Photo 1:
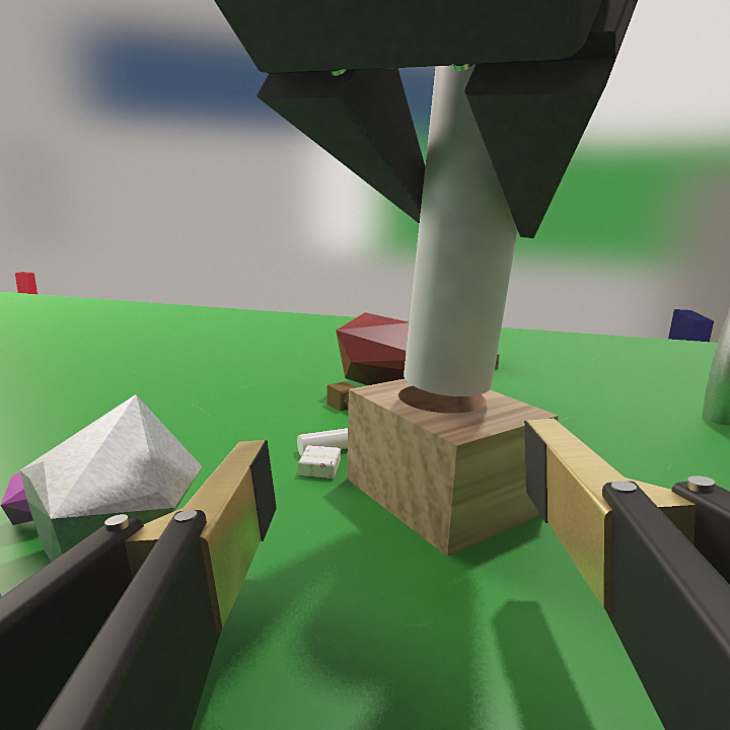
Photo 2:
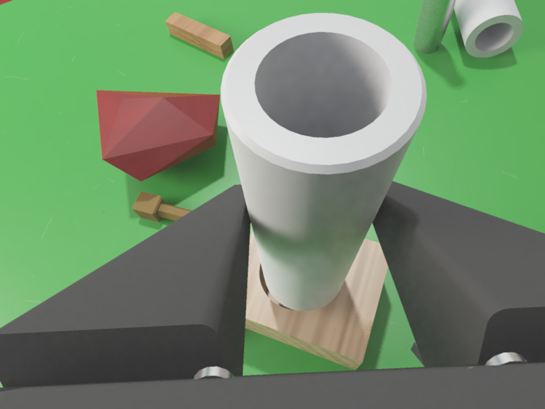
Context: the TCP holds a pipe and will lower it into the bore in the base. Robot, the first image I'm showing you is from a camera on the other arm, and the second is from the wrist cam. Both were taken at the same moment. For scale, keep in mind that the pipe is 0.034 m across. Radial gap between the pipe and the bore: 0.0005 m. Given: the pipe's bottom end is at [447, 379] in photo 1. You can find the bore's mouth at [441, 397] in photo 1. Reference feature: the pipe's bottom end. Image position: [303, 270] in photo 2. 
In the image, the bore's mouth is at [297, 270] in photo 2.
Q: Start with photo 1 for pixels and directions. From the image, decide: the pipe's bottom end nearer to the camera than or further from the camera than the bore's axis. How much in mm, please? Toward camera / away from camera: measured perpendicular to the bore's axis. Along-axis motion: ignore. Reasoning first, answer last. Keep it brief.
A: Photo 1: bottom at [447, 379], bore at [441, 397]
Photo 2: bottom at [303, 270], bore at [297, 270]
Let g be the gap along the axis, d the offset away from photo 1's camera, and s the offset to the right in photo 1
s ≈ 1.7 mm
In photo 1 it looks 7.2 mm out along the axis: 0.94 g + 0.33 d = 7.2
In photo 2 it looks -0.4 mm out along the axis: 0.3 g + 0.92 d + 0.26 s = -0.4
Solving: g = 9.0 mm, d = -3.9 mm
So: 3.9 mm nearer
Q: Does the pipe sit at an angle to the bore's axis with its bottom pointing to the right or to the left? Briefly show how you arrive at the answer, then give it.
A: Bottom at [447, 379]
50 mm back along its center line: [464, 249]
If it were straight, that would be at [457, 247]
The difference has a component of 7.4 px to the right
At about 2.82 px/mm, that's 7.4 / 2.82 = 2.6 mm
Its tail end leans asin(2.6 / 50) = 3° that way, so its bottom points to the left
So: left
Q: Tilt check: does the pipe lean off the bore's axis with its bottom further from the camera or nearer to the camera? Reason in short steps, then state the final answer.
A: If it were straight, the pipe would be seen about 73° from end-on
It's seen about 70° from end-on
Its tail end leans 73 - 70 = 3° nearer to the camera, so its bottom points further from the camera
So: further
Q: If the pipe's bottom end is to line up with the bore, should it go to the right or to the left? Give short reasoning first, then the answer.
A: Bottom at [447, 379], bore at [441, 397]
Gap along the axis ≈ 8.9 mm
Pushed straight in, it lands at [445, 400]
Its miss has a component of 4.2 px to the right
Scale that way ≈ 2.54 px/mm
Offset = 4.2 / 2.54 = 1.7 mm
So: left
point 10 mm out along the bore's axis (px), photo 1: [443, 373]
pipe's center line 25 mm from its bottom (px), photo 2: [305, 252]
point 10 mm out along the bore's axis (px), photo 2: [296, 264]
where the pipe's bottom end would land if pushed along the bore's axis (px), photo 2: [304, 276]
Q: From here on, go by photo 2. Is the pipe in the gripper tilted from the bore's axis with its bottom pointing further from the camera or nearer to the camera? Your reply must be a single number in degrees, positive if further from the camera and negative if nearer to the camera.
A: 2
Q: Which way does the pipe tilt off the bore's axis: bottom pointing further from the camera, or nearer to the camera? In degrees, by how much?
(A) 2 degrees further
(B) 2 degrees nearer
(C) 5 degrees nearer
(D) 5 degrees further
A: A
